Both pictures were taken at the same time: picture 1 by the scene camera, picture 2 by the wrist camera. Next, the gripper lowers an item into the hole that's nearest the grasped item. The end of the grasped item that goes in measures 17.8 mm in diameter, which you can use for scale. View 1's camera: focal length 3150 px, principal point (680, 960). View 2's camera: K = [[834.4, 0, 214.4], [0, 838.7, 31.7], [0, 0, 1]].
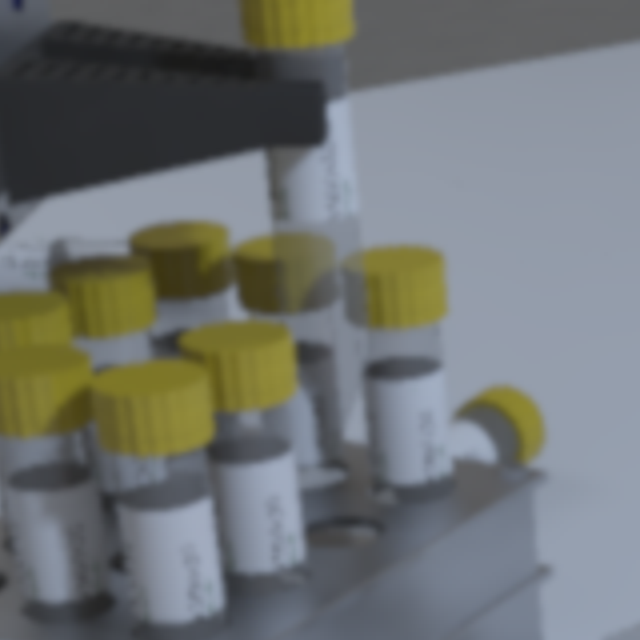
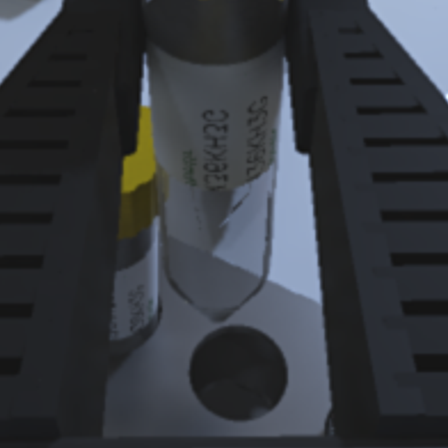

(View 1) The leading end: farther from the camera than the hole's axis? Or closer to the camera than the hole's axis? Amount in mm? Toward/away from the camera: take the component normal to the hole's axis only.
4.9 mm farther

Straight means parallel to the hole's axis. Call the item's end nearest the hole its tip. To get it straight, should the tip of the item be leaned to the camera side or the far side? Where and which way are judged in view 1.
Lean it 3° to the far side.

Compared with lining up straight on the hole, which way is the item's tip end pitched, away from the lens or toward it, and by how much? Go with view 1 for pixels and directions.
Toward the lens, 3°

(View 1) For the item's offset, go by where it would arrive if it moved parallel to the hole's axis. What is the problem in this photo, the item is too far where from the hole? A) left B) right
B
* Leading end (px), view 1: (334, 429)
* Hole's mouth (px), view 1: (340, 532)
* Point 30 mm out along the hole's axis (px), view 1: (326, 396)
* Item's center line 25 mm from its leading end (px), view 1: (323, 311)
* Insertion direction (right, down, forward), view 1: [0.04, 0.88, 0.48]
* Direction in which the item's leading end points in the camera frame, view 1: [0.04, 0.90, 0.44]
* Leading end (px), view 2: (217, 311)
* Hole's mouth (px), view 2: (238, 371)
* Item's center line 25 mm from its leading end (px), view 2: (216, 227)
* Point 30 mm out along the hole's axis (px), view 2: (248, 285)
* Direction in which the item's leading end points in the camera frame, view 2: [0.01, 0.75, 0.66]
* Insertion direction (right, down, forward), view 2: [-0.04, 0.75, 0.66]
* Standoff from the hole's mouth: 21.1 mm
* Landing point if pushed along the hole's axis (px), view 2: (212, 369)
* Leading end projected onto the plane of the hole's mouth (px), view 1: (344, 523)

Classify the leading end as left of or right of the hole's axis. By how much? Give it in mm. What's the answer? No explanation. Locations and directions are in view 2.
5.0 mm left

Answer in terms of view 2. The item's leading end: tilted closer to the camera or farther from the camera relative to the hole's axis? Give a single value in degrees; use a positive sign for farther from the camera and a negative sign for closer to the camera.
0

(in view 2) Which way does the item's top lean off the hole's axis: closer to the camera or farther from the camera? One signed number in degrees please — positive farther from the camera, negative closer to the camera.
0
